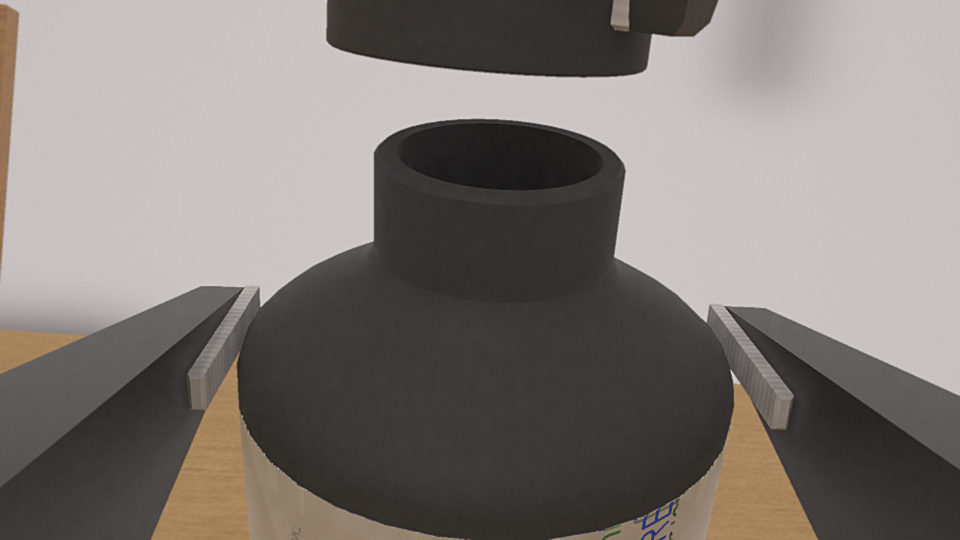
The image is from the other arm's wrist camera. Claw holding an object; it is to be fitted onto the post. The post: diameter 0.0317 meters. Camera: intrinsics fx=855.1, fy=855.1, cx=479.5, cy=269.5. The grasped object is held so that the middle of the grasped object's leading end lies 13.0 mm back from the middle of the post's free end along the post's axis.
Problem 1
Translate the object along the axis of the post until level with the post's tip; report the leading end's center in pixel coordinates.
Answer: (481, 161)
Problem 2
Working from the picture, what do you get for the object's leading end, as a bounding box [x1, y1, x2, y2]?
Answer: [326, 35, 646, 78]
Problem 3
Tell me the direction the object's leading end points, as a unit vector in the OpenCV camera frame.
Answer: [-0.08, 0.94, 0.34]
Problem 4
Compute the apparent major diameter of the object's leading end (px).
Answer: 321 px
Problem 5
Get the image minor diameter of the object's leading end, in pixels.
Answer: 33 px
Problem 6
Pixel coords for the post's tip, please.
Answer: (500, 153)
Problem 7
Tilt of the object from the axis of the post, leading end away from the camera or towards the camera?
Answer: towards
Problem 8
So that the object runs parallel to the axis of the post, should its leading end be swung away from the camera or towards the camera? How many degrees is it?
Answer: away, 6°
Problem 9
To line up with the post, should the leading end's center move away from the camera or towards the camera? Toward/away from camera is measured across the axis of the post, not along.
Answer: away
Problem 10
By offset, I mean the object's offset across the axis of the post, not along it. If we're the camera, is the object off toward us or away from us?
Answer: toward us
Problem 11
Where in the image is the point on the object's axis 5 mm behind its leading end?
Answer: (490, 8)
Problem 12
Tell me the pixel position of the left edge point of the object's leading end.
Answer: (329, 40)
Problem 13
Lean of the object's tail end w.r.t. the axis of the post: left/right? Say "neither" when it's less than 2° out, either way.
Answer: neither
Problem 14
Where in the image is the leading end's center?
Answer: (487, 53)
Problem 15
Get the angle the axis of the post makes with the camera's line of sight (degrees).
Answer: 72°
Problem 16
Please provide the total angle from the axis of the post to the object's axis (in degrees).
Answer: 6°
